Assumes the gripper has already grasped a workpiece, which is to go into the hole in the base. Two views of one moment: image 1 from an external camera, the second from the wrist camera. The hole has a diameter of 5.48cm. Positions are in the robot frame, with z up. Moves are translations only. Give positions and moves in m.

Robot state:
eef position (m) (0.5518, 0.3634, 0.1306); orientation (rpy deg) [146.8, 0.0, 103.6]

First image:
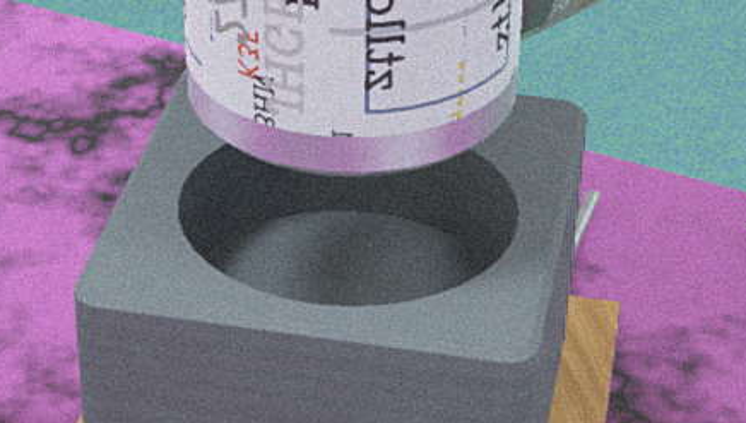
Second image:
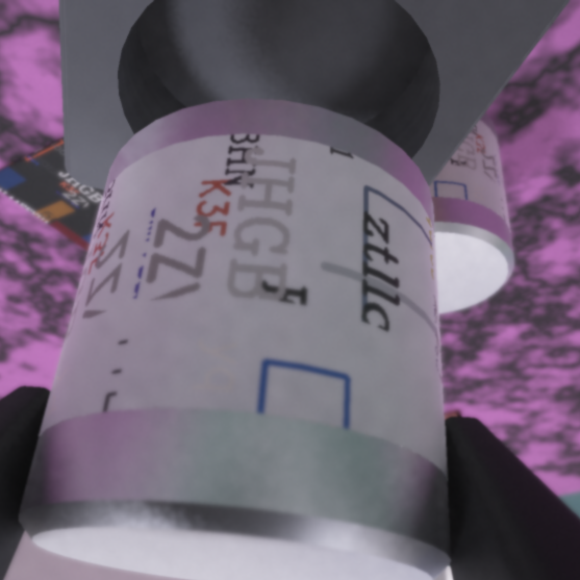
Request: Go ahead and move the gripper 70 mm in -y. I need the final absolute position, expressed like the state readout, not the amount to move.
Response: (0.5518, 0.2934, 0.1306)
